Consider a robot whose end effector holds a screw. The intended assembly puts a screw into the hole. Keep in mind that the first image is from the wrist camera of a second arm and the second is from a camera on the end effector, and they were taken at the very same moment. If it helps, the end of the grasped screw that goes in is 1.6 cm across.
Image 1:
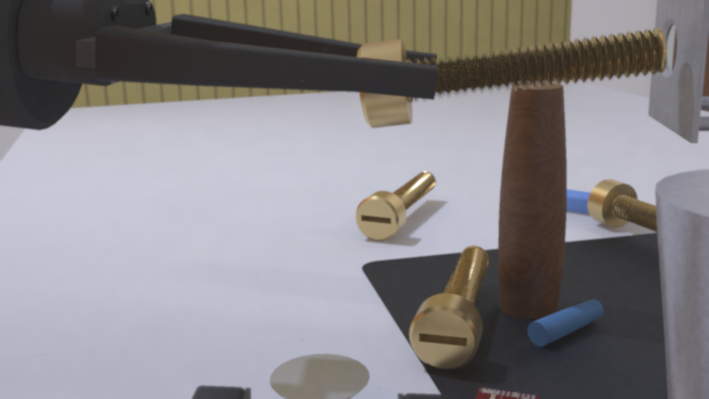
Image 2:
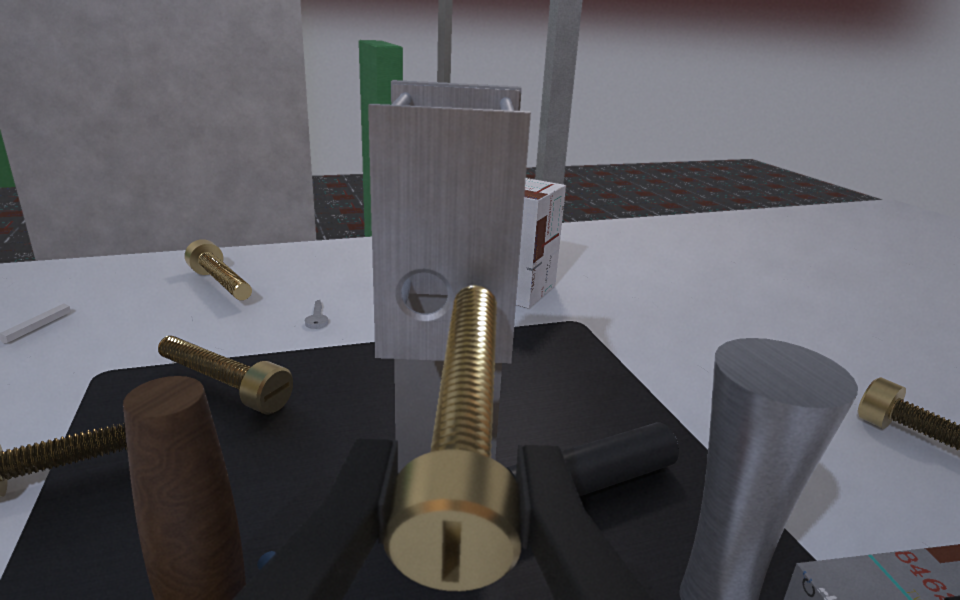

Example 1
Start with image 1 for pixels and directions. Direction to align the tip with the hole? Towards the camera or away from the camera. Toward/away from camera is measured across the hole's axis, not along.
Away
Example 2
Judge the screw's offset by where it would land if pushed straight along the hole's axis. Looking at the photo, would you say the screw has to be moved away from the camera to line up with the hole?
Yes
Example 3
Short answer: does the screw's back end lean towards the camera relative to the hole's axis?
No
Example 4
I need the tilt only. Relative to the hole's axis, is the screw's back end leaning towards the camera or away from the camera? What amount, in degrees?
3 degrees away
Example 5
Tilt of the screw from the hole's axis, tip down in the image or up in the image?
Up
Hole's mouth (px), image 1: (667, 48)
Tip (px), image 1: (661, 50)
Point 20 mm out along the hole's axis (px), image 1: (611, 49)
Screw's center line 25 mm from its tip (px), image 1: (586, 59)
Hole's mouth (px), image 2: (424, 295)
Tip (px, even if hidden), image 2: (475, 303)
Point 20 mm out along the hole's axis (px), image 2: (419, 319)
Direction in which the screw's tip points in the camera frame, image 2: [0.04, -0.51, 0.86]
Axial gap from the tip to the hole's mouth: 7.5 mm
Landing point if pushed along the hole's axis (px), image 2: (475, 294)
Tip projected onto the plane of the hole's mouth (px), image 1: (684, 50)
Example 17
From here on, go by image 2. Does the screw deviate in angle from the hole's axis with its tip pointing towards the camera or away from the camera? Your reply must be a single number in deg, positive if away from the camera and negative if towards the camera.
-7
